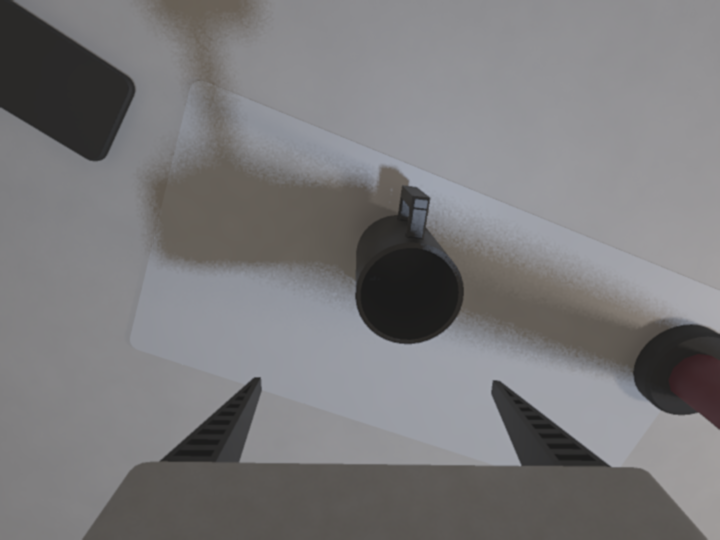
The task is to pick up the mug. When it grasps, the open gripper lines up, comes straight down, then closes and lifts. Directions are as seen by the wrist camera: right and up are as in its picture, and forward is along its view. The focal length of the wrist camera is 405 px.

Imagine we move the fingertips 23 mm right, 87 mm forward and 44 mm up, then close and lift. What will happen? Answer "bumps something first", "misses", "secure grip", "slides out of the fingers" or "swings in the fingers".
secure grip

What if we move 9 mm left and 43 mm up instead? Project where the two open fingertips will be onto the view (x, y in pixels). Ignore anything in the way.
(241, 289) and (471, 292)

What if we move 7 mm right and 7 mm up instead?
(277, 369) and (507, 372)

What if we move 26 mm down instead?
(261, 441) and (491, 444)

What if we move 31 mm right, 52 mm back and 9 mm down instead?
(317, 458) and (638, 461)
